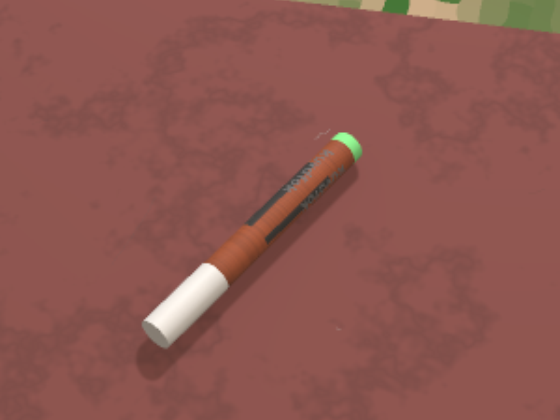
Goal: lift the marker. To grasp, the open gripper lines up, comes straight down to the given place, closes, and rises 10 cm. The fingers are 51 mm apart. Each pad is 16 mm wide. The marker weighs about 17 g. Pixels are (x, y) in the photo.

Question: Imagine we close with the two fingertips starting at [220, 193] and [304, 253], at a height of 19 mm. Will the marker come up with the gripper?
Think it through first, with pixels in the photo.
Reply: Way in: clear.
Between the pads: nothing. They close 3 mm short of it.
Answer: No.
